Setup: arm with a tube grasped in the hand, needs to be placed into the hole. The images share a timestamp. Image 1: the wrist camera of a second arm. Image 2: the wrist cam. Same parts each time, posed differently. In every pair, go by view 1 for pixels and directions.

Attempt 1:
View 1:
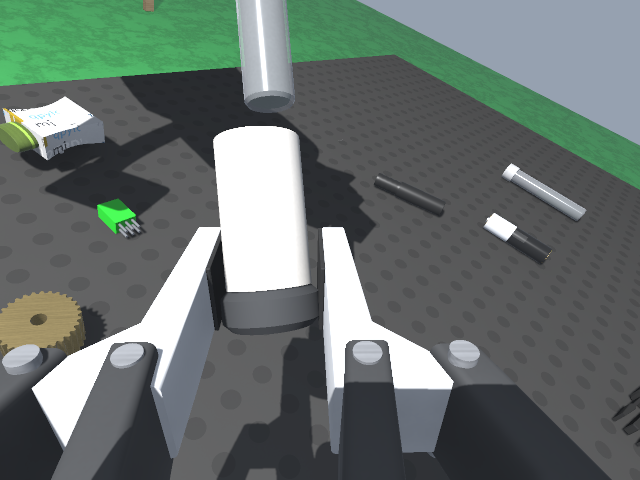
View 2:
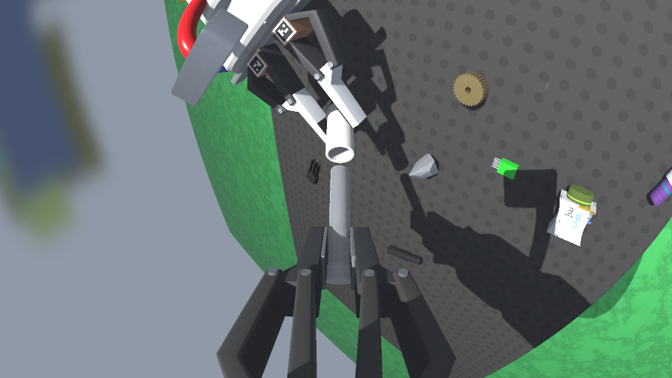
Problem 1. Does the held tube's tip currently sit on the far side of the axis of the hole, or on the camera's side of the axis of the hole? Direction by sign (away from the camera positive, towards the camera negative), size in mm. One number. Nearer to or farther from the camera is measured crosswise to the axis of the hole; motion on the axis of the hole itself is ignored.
3
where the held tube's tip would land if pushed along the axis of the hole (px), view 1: (273, 141)

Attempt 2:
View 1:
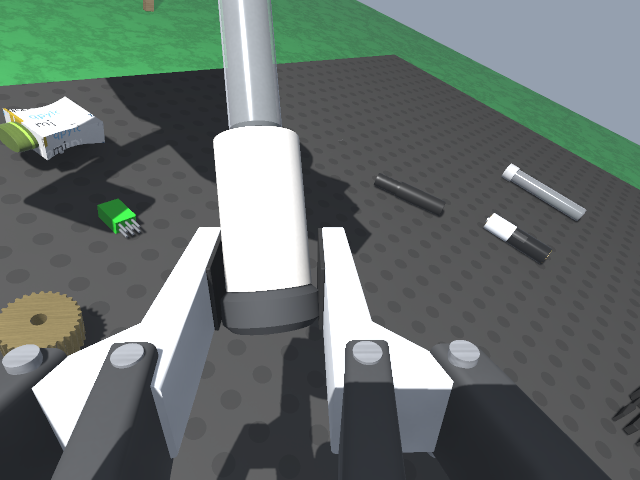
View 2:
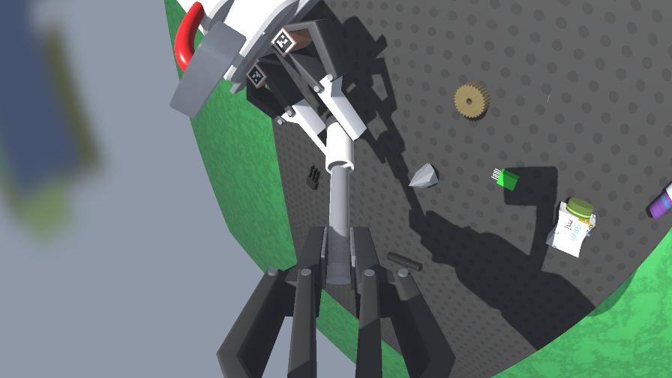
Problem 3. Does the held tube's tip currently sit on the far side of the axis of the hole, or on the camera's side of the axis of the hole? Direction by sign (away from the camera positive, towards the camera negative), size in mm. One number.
0
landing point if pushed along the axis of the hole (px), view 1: (256, 139)

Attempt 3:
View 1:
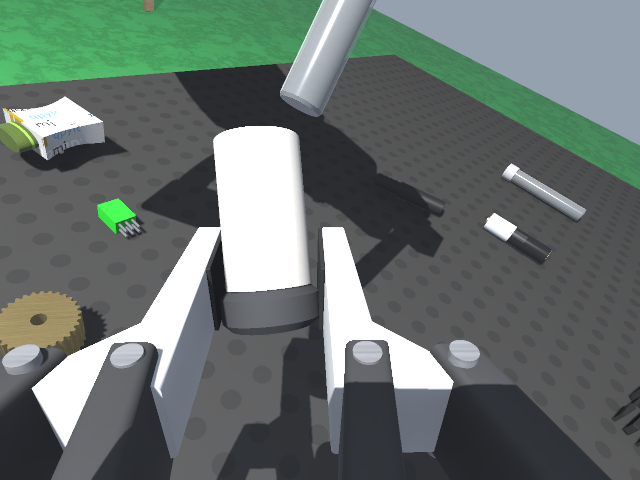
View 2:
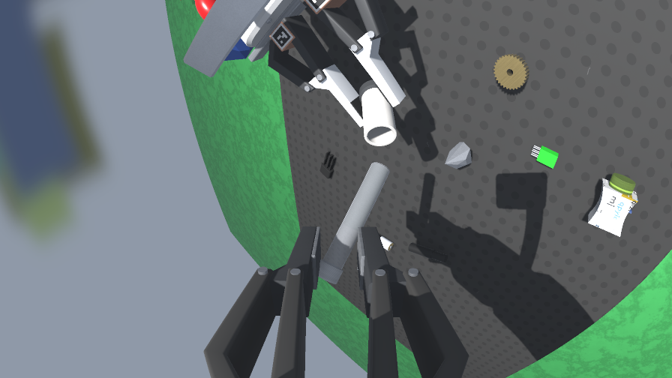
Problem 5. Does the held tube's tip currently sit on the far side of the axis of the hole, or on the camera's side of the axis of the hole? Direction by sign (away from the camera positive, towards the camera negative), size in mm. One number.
12
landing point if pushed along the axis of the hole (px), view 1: (303, 148)
